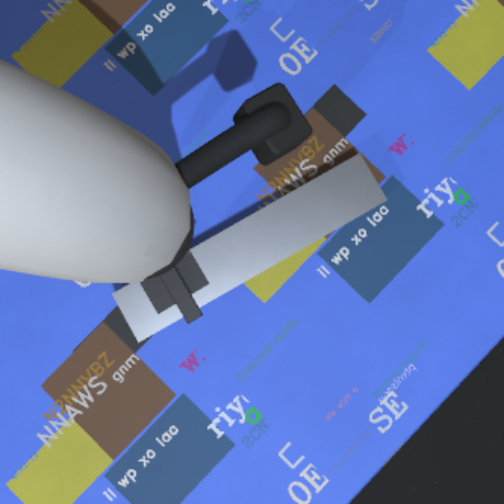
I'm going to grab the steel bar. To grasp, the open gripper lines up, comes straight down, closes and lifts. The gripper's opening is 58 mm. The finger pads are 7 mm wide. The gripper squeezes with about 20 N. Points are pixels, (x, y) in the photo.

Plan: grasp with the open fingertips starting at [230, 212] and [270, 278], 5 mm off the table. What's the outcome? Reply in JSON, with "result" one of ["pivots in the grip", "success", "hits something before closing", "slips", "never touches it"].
{"result": "success"}
